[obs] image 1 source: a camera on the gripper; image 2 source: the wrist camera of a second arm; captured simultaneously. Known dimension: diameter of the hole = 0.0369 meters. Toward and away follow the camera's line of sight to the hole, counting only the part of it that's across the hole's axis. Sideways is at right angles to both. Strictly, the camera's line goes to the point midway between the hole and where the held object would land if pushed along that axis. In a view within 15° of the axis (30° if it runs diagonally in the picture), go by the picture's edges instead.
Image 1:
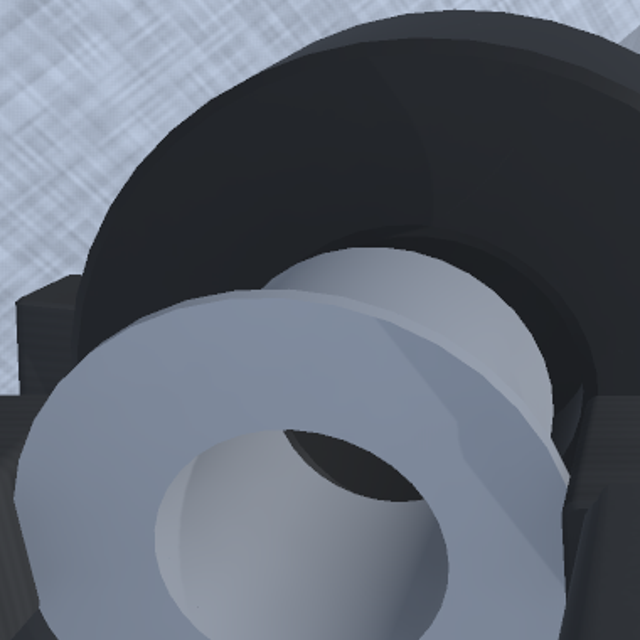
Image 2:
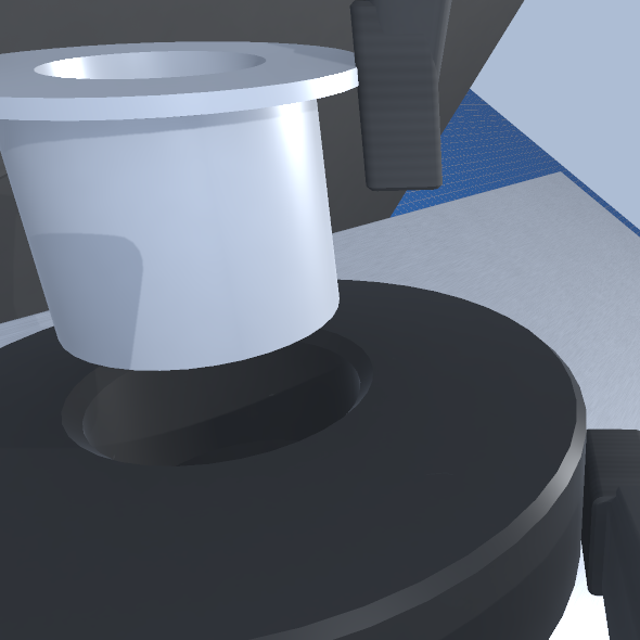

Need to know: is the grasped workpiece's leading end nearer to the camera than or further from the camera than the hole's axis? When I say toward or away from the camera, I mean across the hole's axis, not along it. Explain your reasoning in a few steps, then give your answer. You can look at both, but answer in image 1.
Image 1: leading end at (389, 402), hole at (425, 390)
Image 2: leading end at (205, 309), hole at (225, 383)
Let g be the gap along the axis, d the offset away from image 1's camera, and s the offset to the right in image 1
s ≈ -2.9 mm
In image 1 it looks 2.9 mm out along the axis: 0.47 g + 0.88 d + 0.02 s = 2.9
In image 2 it looks 10.3 mm out along the axis: 0.89 g - 0.31 d - 0.32 s = 10.3
Solving: g = 9.9 mm, d = -1.9 mm
Final answer: Nearer
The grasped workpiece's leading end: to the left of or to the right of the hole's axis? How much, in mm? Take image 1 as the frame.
2.9 mm left
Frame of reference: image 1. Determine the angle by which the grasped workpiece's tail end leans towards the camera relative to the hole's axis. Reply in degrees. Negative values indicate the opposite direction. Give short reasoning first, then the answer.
Leading end at (389, 402)
30 mm back along its center line: (307, 550)
If it were straight, that would be at (306, 550)
The difference has a component of 0.0 px nearer to the camera
At about 9.53 px/mm, that's 0.0 / 9.53 = 0.0 mm
Its tail end leans asin(0.0 / 30) = 0° that way
Final answer: 0
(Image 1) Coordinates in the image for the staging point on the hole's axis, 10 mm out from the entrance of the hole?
(406, 428)
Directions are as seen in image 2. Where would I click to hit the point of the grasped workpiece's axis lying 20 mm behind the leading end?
(174, 161)
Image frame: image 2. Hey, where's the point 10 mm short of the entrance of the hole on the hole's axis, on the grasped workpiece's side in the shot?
(211, 317)
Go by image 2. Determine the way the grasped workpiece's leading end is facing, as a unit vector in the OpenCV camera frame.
[0.00, 0.87, 0.49]
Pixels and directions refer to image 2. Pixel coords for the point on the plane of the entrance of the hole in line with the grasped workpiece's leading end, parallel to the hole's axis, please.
(218, 373)
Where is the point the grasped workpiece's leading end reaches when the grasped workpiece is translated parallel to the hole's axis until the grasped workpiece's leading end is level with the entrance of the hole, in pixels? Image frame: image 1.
(409, 366)
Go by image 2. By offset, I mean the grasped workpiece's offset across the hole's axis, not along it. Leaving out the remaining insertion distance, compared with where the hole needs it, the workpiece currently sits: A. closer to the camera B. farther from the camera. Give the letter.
B
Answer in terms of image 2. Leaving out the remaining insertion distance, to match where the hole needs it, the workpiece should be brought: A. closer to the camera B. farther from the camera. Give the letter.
A
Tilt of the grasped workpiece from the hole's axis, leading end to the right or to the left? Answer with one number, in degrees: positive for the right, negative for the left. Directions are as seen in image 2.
0
